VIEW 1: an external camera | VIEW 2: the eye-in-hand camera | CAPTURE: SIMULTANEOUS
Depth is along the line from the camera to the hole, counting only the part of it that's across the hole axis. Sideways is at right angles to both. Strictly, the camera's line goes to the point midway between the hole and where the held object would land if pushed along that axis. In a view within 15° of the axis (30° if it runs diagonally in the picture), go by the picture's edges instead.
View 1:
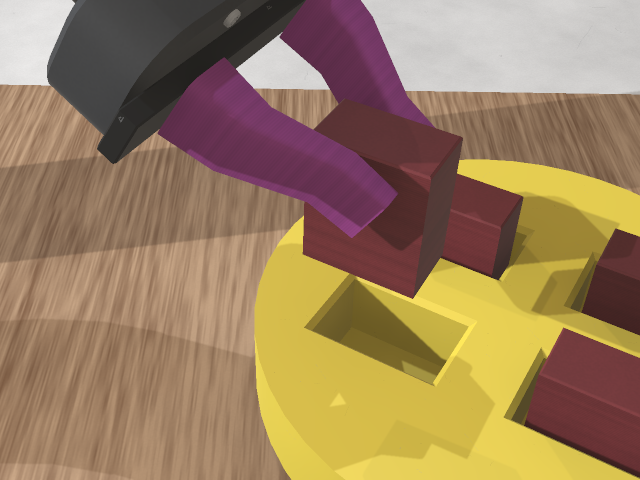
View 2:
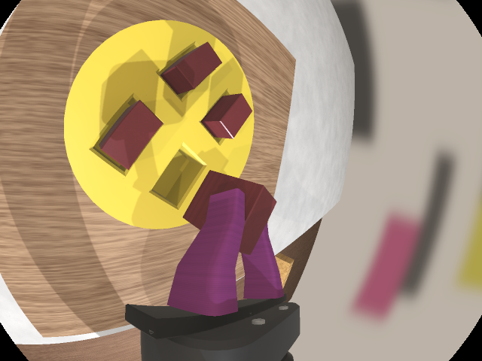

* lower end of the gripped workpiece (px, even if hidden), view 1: (372, 256)
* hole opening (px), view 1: (391, 324)
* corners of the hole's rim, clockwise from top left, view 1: (354, 274), (469, 322), (432, 380), (312, 326)
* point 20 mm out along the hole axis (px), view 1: (396, 280)
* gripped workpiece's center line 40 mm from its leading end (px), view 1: (383, 148)
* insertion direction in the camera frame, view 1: [-0.02, 0.76, 0.65]
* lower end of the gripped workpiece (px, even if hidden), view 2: (205, 199)
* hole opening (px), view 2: (179, 177)
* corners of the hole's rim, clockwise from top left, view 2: (183, 145), (204, 165), (178, 207), (152, 191)
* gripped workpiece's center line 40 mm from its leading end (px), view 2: (251, 220)
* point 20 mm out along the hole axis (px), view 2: (192, 183)
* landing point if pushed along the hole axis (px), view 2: (182, 187)
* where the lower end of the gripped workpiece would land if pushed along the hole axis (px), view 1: (366, 331)

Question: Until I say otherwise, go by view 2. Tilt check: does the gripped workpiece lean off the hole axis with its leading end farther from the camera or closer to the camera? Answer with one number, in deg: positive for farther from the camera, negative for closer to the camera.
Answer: -1

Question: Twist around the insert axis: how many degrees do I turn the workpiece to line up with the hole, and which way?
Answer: 2°, clockwise

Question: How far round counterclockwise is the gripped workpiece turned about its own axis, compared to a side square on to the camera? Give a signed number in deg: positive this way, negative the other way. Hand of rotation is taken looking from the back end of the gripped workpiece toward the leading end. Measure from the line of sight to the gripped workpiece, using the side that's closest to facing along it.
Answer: -5

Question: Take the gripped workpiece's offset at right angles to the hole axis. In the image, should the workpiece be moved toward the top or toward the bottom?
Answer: Top

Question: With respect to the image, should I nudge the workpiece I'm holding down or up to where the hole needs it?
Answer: up

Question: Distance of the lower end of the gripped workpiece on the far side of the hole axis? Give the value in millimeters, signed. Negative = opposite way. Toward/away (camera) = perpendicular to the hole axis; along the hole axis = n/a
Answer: 6.5

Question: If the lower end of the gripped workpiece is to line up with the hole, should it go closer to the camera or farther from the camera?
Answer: closer

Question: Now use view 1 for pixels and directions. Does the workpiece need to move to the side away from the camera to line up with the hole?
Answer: Yes

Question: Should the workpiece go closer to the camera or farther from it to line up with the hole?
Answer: Farther

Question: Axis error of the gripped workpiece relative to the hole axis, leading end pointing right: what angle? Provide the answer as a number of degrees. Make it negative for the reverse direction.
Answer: -1
